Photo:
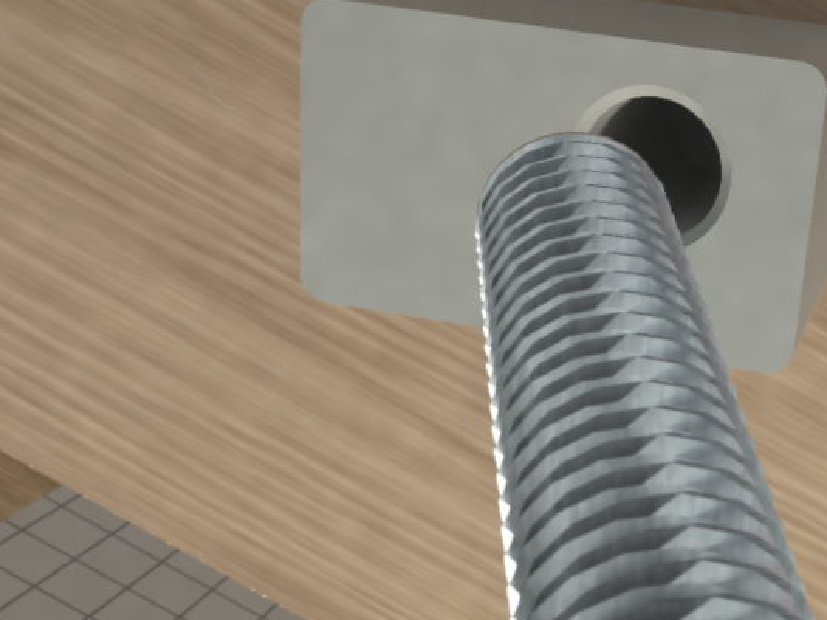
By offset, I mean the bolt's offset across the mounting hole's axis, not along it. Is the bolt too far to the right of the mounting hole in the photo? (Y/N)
Y
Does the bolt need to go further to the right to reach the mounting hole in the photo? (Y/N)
N
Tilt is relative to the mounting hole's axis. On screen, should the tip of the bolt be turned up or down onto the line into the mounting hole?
down
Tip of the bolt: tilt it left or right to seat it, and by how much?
Right by 21°
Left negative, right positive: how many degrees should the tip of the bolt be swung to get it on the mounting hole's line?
21°
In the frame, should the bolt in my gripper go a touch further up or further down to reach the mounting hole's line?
down
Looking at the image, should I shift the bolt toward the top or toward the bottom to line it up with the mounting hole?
Shift it toward the bottom of the image.
